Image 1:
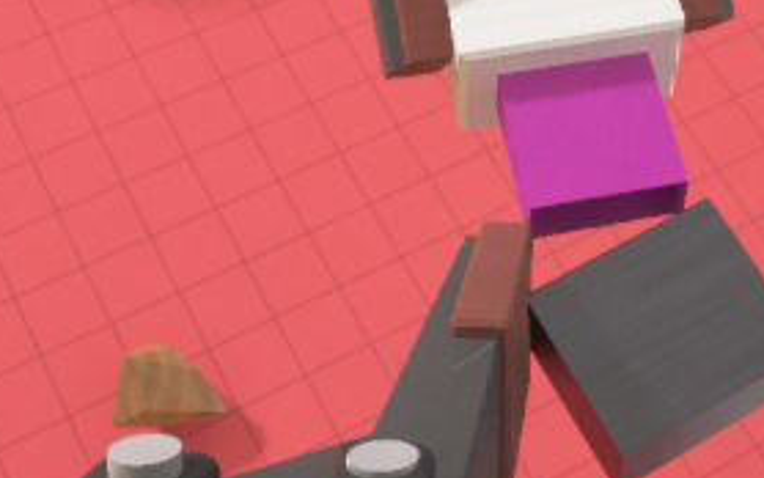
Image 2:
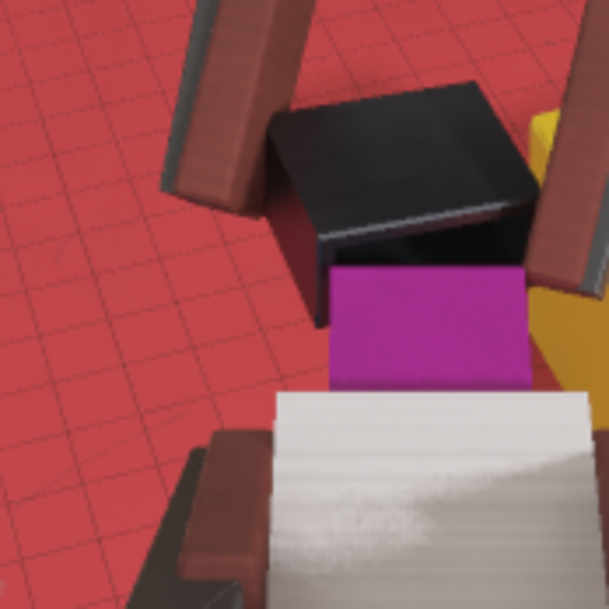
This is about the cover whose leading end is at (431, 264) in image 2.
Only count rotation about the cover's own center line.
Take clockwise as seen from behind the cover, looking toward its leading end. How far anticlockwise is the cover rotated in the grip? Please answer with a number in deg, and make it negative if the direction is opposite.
-3
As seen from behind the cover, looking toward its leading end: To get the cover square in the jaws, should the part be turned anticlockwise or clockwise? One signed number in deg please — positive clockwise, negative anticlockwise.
-3
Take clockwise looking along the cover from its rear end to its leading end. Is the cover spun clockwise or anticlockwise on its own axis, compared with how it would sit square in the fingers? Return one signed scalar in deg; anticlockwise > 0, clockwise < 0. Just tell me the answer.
-3
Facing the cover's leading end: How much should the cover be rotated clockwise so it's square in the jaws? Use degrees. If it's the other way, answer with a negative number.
3
